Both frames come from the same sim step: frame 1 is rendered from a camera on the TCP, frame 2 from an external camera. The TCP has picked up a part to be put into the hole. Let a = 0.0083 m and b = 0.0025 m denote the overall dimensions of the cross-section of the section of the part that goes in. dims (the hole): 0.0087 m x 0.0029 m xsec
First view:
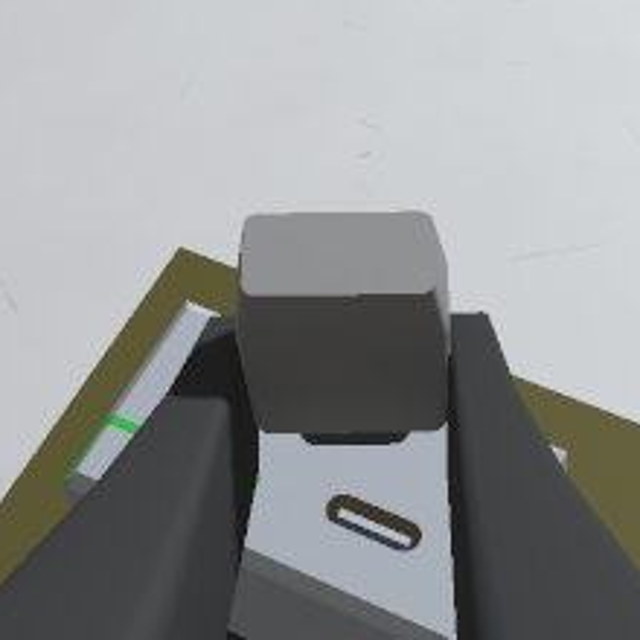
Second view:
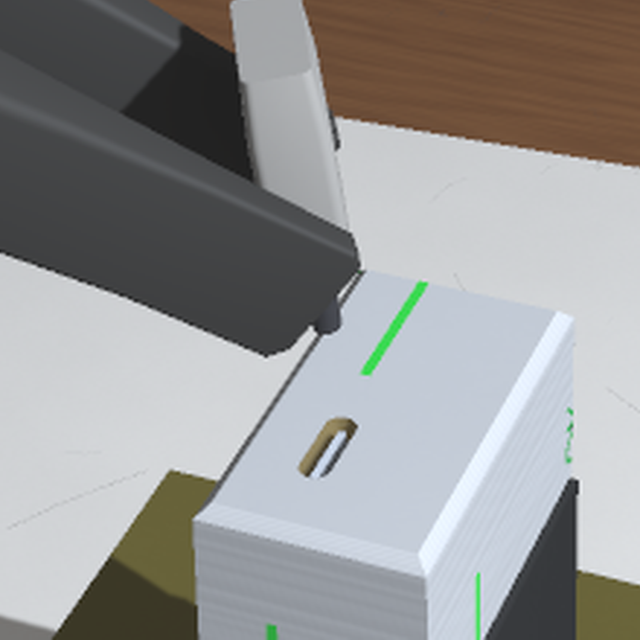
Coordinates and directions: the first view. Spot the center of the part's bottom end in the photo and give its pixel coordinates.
x=354, y=430
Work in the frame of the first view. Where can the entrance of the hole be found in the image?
x=372, y=522
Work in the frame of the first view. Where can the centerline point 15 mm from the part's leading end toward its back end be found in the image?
x=346, y=345
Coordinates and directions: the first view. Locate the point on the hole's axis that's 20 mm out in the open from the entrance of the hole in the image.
x=345, y=396
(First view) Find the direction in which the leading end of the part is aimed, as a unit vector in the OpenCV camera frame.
[0.02, 0.45, 0.89]
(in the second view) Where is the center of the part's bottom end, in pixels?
x=324, y=304
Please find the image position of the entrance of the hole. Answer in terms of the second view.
x=328, y=447
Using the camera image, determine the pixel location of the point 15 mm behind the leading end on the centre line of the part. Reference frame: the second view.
x=295, y=164
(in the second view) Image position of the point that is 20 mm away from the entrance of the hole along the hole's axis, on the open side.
x=322, y=254
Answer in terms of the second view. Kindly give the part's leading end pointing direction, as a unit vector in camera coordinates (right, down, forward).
[0.16, 0.83, 0.54]
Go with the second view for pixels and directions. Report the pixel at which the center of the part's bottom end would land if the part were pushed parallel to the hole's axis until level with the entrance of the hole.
x=328, y=448
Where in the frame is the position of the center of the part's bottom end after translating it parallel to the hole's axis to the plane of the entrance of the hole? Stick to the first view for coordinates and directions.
x=374, y=522
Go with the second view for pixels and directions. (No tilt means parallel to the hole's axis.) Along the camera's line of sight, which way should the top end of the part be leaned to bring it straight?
Away from the camera
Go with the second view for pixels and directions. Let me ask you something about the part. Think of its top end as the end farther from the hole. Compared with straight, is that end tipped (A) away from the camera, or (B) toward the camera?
B
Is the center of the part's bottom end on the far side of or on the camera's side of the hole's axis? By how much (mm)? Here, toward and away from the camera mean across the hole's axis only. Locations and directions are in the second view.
0 mm
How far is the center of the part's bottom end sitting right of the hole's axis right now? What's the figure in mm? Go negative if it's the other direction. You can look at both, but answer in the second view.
0
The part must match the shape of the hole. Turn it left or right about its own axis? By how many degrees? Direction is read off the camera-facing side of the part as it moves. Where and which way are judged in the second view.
27° left
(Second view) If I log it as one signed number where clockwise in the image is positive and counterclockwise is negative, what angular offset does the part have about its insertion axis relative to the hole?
-27°
